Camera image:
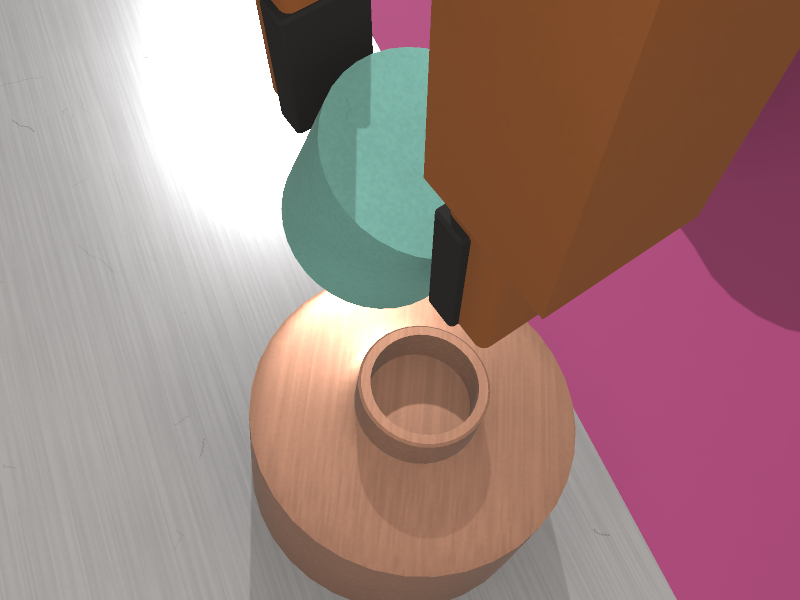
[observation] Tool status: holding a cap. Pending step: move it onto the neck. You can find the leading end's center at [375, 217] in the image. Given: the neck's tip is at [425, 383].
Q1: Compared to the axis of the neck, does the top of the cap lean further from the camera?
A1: No
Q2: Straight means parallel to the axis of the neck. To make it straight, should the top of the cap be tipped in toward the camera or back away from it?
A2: It should be tipped 12 degrees back away from the camera.
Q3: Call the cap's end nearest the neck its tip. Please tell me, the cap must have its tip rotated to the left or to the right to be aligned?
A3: To the right.
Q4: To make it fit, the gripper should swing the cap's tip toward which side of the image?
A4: Right
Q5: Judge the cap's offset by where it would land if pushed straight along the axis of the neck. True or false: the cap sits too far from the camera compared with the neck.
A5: True
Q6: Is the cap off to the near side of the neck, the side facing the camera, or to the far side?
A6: far
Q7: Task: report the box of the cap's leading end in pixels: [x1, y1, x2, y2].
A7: [281, 130, 463, 308]
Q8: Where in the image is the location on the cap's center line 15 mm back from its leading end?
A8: [401, 185]
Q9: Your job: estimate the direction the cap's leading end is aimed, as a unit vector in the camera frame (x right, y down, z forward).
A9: [-0.31, 0.26, 0.91]
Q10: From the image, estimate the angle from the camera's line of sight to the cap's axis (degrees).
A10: 27
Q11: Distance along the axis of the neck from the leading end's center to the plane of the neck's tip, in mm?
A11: 42 mm
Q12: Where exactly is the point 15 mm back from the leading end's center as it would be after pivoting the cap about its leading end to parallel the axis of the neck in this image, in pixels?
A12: [385, 164]
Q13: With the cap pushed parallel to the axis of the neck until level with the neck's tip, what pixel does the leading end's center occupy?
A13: [355, 327]
